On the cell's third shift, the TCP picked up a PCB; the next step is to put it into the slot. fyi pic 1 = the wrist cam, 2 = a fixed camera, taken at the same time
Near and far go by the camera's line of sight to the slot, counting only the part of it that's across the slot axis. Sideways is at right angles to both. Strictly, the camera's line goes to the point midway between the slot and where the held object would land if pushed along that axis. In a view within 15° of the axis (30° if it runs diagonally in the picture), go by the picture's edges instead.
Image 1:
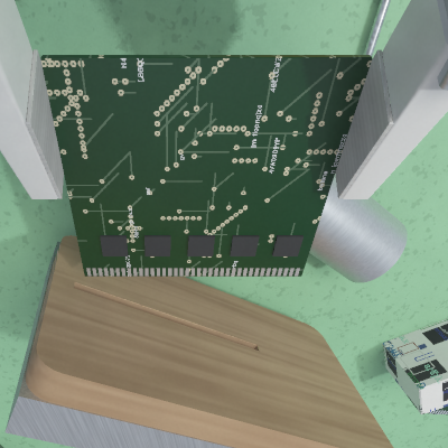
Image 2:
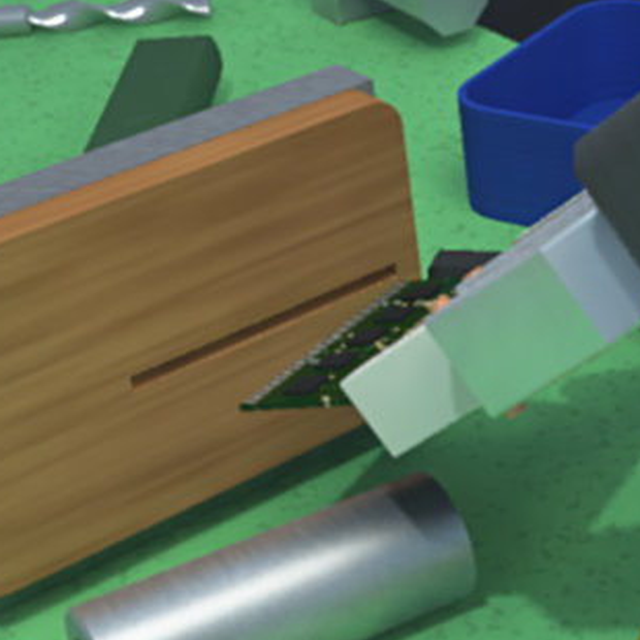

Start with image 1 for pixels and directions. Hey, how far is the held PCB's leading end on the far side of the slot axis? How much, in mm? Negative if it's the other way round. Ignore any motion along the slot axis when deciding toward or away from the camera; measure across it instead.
-3

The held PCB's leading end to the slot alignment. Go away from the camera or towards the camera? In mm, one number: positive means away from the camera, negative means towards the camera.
3

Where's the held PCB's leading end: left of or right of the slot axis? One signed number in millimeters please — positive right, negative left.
-2

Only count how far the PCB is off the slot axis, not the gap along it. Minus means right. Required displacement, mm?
-2 mm

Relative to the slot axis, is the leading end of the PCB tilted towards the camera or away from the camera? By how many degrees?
Away, 23°

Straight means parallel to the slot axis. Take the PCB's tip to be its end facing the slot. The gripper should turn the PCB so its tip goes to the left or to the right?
So the tip goes to the left.

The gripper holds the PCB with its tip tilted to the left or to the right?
The tip is tilted to the right.

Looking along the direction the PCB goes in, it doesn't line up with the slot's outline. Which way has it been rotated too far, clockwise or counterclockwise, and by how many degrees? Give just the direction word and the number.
clockwise 3
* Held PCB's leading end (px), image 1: [193, 275]
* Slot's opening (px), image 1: [173, 318]
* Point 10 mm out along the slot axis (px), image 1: [185, 298]
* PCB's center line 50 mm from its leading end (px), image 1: [201, 131]
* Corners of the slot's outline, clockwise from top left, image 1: [74, 282], [257, 345], [259, 350], [74, 287]
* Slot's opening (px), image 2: [269, 324]
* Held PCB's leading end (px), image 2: [324, 342]
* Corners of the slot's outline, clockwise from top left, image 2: [130, 377], [395, 263], [397, 276], [133, 391]
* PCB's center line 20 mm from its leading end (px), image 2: [393, 337]
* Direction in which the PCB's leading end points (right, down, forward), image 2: [-0.89, 0.02, 0.46]
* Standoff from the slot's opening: 20 mm
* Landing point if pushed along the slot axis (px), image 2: [277, 314]
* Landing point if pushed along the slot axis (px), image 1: [167, 319]

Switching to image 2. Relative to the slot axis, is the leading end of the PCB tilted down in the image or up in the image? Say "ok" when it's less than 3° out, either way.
Down
